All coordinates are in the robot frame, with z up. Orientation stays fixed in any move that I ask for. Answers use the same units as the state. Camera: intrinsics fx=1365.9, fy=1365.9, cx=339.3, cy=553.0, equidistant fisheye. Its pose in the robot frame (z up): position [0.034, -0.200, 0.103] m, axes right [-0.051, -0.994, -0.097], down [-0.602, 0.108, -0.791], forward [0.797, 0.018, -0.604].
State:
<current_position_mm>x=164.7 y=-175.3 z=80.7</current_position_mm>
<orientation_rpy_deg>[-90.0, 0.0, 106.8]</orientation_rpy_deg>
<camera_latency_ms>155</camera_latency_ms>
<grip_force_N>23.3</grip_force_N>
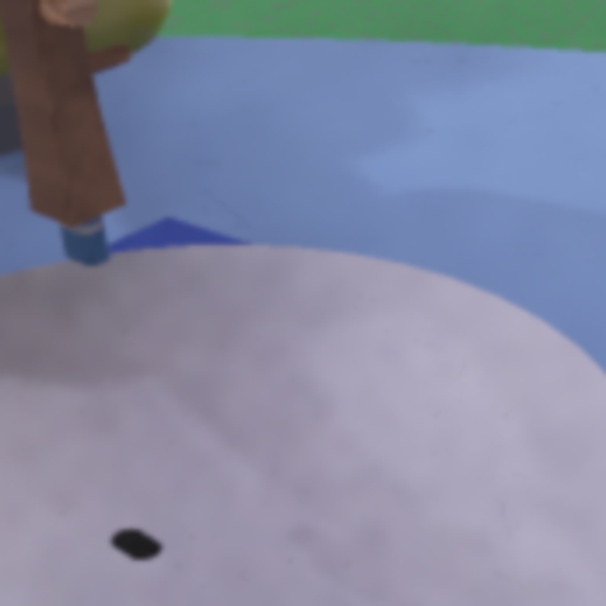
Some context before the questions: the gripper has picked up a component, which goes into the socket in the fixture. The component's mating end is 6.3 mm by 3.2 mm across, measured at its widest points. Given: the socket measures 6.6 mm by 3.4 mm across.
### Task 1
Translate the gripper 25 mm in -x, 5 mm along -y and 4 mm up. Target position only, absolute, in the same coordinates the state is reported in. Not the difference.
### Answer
x=139.7 y=-180.3 z=84.7
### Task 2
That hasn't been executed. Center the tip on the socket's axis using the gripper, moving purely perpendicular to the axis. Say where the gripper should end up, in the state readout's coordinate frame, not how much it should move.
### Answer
x=147.4 y=-177.2 z=80.7
